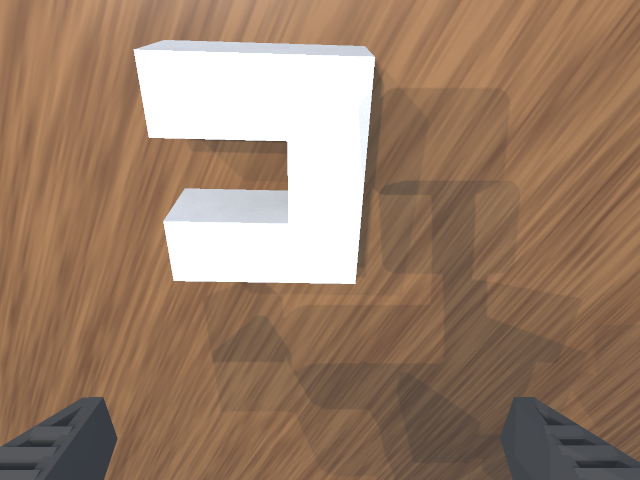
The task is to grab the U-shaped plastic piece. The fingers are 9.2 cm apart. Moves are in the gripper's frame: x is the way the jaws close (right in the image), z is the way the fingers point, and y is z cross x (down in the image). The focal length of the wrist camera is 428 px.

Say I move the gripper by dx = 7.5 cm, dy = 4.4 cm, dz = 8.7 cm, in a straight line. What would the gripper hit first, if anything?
Nothing
